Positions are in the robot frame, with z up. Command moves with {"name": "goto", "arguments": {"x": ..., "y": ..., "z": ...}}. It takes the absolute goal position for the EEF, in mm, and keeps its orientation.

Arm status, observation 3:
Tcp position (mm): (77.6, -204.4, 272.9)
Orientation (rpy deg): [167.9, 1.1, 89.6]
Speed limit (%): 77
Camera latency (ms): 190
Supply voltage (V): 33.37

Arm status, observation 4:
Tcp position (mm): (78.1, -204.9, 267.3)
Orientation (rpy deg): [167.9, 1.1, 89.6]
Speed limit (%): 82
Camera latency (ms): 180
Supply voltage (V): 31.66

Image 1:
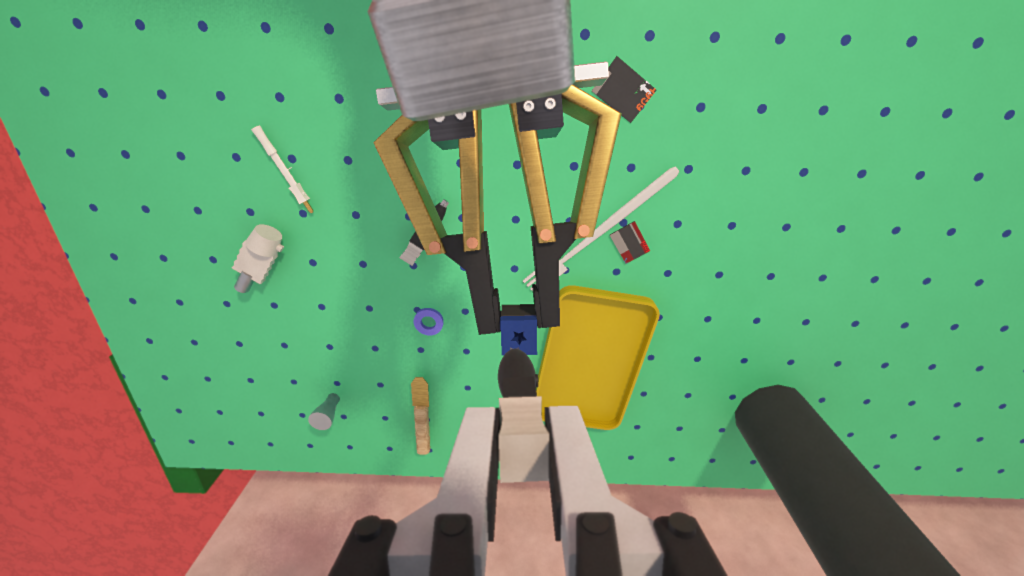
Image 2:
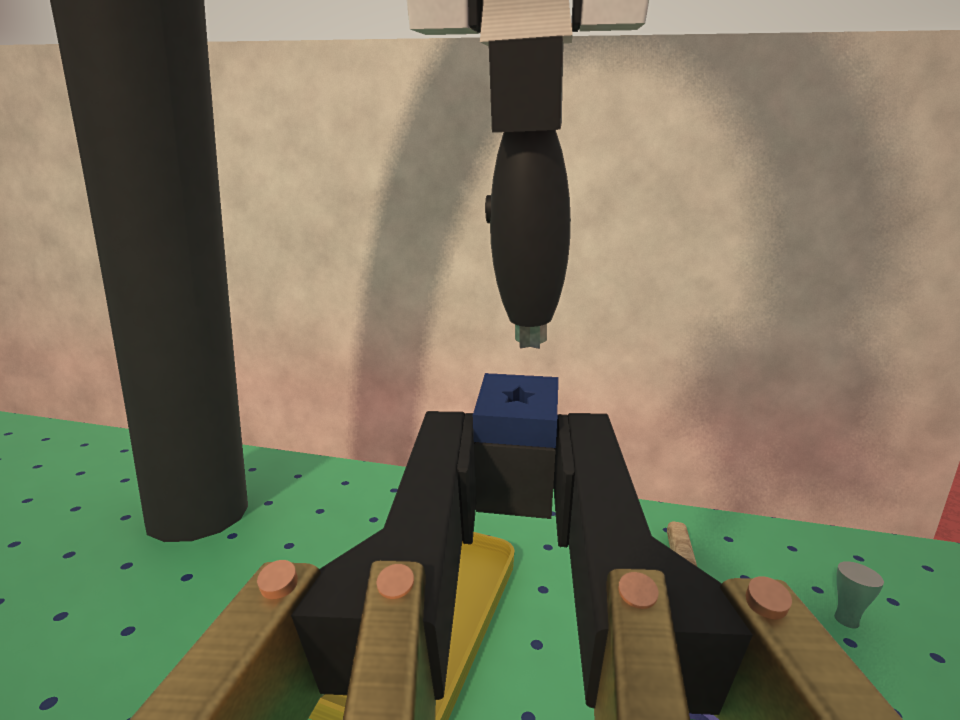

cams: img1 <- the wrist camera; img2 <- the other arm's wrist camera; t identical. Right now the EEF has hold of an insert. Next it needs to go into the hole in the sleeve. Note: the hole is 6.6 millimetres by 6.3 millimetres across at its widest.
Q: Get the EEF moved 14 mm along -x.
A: {"name": "goto", "arguments": {"x": 64.1, "y": -204.9, "z": 267.3}}
